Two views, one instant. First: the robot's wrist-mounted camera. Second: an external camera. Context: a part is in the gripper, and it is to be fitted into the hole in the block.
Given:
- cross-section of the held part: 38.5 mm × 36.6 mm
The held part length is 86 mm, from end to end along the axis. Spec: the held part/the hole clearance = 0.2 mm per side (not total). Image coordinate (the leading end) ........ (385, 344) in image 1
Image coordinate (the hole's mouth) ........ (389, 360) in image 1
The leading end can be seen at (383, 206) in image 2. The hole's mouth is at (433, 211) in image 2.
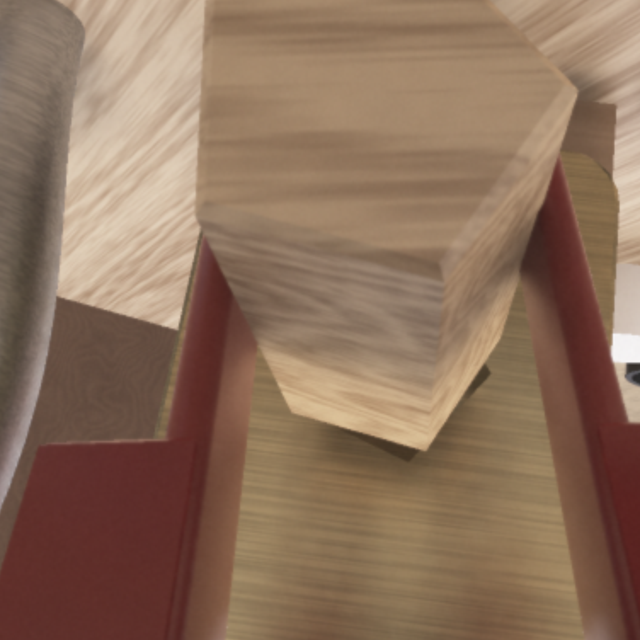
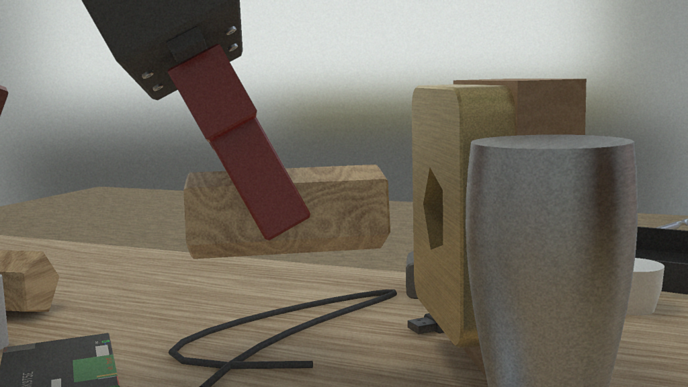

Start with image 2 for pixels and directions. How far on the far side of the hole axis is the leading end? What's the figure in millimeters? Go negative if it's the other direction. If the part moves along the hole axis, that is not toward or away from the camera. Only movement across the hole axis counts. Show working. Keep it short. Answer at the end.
Image 2: leading end at (383, 206), hole at (433, 211)
Image 1: leading end at (385, 344), hole at (389, 360)
Let g be the gap along the axis, d the offset away from image 2's camera, and s the offset downward in image 2
s ≈ -3.3 mm
In image 2 it looks 22.4 mm out along the axis: 0.97 g + 0.24 d = 22.4
In image 1 it looks -0.6 mm across the axis (right is positive): 1.0 d = -0.6
Solving: g = 23.2 mm, d = -0.6 mm
Answer: -0.6

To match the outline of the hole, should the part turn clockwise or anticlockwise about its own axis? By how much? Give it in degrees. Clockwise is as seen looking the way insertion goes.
9° clockwise

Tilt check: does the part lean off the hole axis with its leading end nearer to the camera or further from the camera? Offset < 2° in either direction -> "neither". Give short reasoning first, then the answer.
If it were straight, the part would be seen about 80° from end-on
It's seen about 80° from end-on
Its back end leans 80 - 80 = 0°
Answer: neither

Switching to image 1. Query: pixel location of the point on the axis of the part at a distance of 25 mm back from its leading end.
(382, 298)

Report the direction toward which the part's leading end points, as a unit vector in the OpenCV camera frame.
[0.01, 0.38, 0.93]

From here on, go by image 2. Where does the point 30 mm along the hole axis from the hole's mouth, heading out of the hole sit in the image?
(368, 214)

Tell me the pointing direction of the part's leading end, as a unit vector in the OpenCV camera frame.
[0.99, -0.05, 0.12]

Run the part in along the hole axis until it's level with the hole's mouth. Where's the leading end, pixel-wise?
(433, 203)

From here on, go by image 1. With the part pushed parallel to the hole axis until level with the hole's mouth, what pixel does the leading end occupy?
(387, 376)
